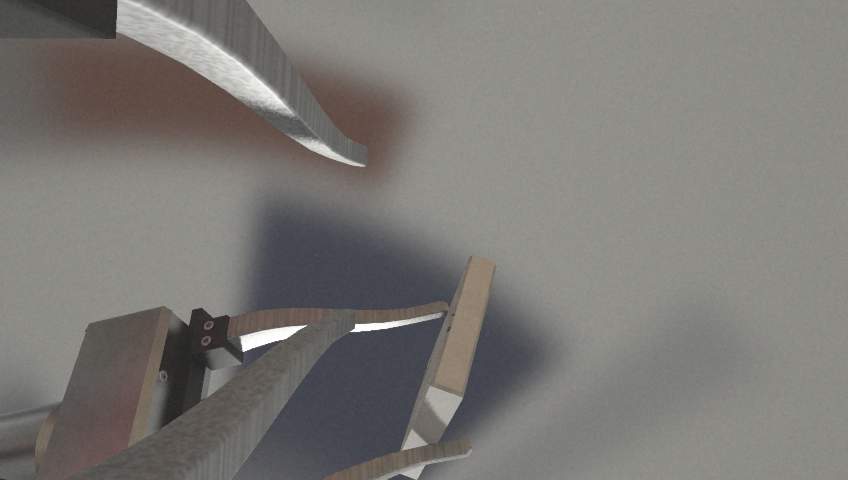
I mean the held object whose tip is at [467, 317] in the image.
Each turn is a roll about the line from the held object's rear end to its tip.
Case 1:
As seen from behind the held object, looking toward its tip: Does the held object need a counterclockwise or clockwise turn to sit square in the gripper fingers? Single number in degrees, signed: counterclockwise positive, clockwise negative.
-23

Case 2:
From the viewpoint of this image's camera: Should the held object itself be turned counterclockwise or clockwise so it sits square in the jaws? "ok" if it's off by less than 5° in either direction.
Counterclockwise
